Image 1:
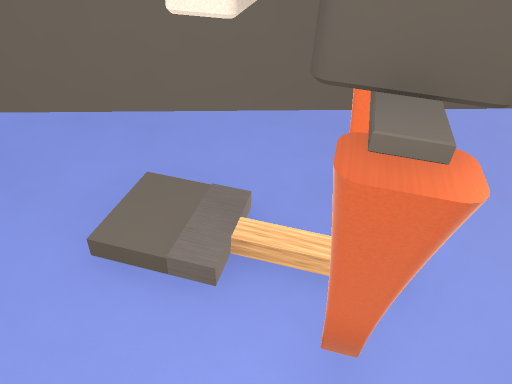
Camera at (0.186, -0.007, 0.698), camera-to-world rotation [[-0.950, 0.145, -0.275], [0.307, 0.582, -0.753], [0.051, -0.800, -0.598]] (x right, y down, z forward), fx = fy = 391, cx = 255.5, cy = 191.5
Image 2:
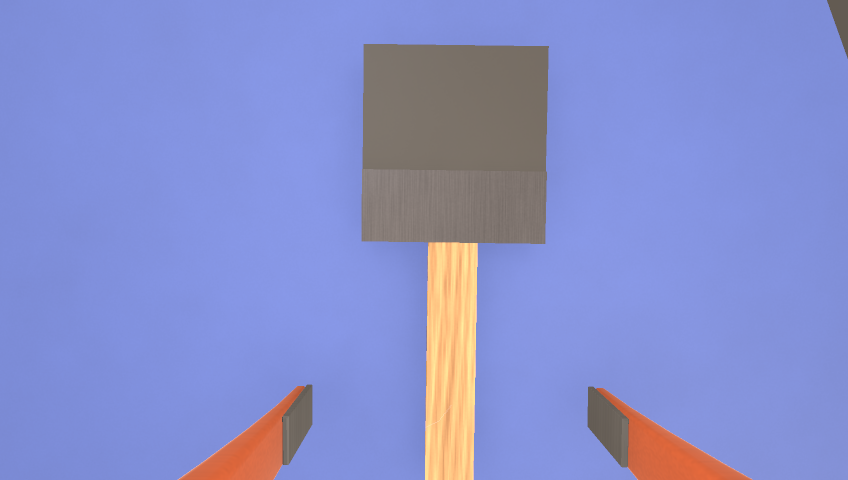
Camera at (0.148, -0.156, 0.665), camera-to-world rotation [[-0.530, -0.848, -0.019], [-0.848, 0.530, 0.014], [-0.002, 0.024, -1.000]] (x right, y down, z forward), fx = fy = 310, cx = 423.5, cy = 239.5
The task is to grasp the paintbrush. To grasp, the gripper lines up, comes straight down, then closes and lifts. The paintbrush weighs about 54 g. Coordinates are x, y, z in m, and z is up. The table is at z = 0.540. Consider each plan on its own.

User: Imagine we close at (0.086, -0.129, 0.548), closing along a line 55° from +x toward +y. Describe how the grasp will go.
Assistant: It's held firmly, and lifts cleanly.

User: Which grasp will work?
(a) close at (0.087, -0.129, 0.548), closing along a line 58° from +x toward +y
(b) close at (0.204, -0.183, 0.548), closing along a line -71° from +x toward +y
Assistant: (a)

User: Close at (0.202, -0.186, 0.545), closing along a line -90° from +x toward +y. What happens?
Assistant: It slips out as the fingers close.

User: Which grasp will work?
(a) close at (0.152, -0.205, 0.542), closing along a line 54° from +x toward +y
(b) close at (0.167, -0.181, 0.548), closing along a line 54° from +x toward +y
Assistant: (b)

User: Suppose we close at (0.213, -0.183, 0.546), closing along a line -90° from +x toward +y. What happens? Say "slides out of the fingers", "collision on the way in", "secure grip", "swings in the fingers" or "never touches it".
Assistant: slides out of the fingers

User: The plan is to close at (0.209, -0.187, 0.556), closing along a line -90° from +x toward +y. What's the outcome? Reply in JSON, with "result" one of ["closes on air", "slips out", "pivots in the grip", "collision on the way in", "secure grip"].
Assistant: {"result": "closes on air"}
